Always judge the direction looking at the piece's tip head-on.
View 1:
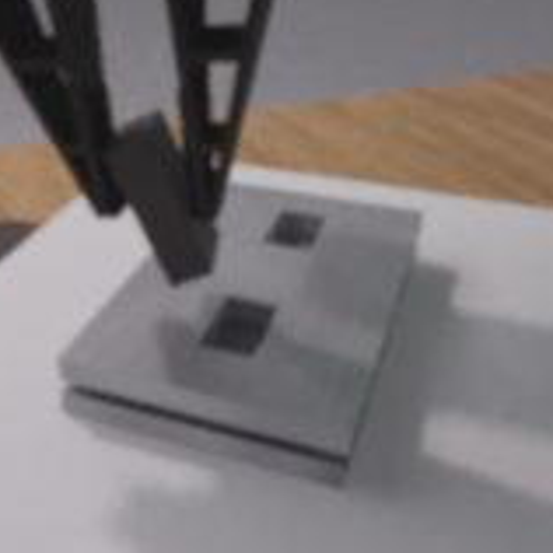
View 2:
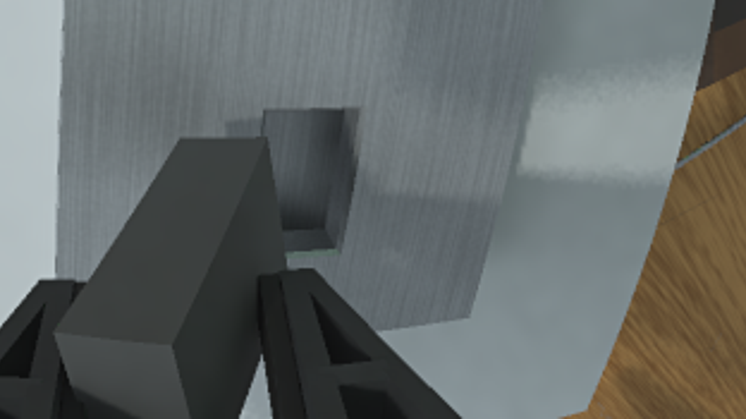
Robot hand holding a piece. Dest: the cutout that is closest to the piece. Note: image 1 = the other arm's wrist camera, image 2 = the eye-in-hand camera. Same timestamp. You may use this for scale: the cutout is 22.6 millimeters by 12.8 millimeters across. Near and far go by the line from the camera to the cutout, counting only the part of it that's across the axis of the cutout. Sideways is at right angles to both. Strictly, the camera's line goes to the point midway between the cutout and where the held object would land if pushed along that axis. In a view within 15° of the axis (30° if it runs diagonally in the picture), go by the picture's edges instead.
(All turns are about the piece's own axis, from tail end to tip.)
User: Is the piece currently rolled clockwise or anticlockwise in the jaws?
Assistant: clockwise
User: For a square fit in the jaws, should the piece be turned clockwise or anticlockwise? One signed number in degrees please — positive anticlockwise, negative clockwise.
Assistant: +8.6
